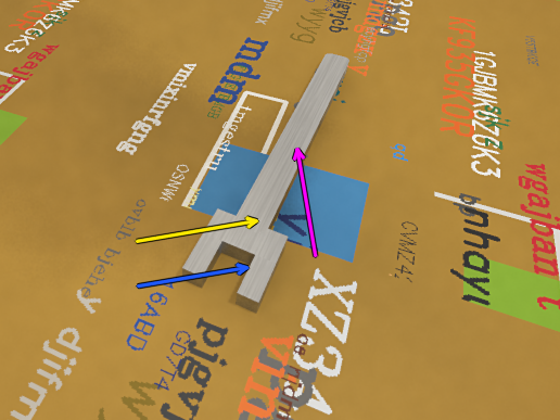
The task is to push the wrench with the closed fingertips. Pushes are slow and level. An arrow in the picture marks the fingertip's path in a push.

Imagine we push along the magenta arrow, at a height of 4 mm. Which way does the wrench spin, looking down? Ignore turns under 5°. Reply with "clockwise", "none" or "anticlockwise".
none
